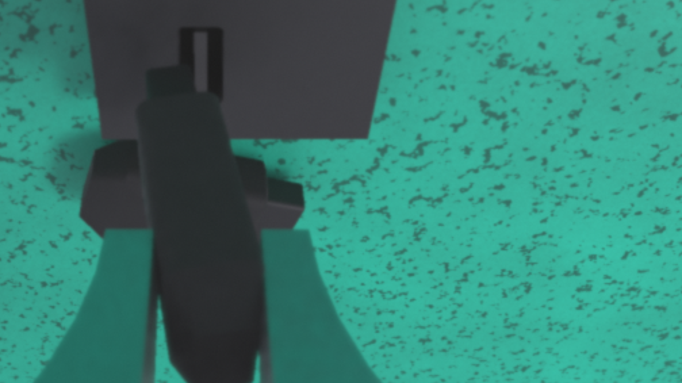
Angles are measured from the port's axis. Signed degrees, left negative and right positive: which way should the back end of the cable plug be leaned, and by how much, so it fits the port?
-10.6°

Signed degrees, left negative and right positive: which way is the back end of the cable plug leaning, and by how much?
+10.6°

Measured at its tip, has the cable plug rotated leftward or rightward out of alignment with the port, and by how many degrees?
Leftward, 10.6°

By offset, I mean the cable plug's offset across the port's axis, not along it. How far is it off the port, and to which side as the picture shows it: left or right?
5 mm to the left
